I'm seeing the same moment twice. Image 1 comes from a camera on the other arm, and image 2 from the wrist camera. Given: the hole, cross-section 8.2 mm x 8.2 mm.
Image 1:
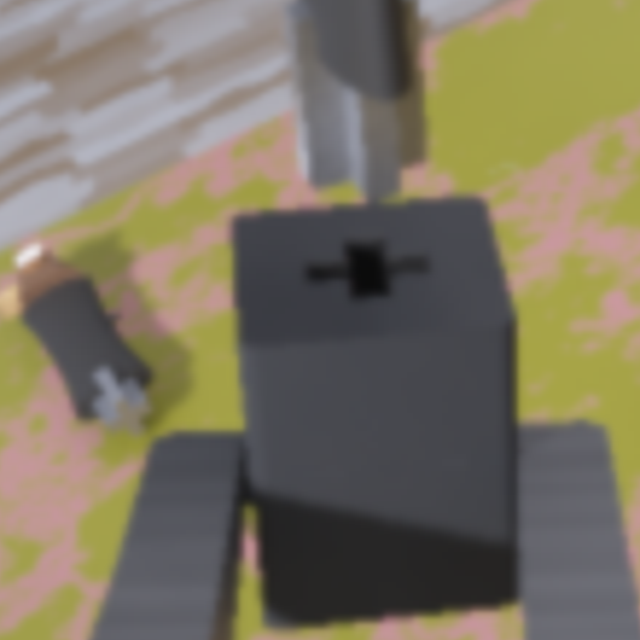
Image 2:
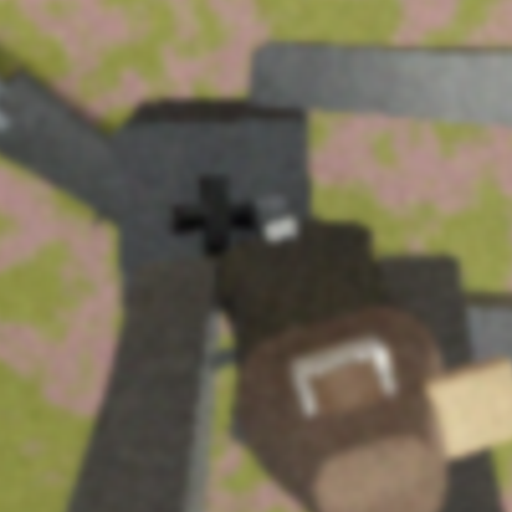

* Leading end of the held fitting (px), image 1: (364, 168)
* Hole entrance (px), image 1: (367, 266)
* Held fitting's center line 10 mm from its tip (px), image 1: (353, 33)
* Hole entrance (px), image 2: (213, 217)
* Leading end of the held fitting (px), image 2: (280, 237)
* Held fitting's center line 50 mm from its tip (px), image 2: (338, 385)
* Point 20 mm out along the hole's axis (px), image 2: (201, 256)
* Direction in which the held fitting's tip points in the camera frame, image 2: [-0.17, -0.15, 0.97]
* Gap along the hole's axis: 11.1 mm
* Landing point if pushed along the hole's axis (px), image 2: (282, 217)
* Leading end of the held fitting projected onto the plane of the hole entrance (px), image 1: (373, 315)
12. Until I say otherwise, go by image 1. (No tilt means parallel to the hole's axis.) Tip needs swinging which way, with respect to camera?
Toward the camera.
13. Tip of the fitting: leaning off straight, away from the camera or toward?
Away
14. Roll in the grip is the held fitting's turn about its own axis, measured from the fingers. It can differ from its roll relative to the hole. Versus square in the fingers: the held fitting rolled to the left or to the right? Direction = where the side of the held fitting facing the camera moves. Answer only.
Right
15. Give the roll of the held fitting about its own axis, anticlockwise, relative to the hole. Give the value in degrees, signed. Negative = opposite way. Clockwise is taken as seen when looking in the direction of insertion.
14
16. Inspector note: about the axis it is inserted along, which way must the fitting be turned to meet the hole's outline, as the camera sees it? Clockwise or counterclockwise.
clockwise
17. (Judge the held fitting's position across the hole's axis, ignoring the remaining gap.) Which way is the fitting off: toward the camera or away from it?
Toward the camera, 6.6 mm.
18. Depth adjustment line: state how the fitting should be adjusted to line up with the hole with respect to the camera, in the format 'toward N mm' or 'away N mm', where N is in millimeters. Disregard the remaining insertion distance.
away 6.6 mm
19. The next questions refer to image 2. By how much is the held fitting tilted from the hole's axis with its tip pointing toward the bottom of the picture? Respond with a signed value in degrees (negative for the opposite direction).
-1
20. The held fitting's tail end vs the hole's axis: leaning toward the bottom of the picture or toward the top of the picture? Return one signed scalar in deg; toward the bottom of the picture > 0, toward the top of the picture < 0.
1
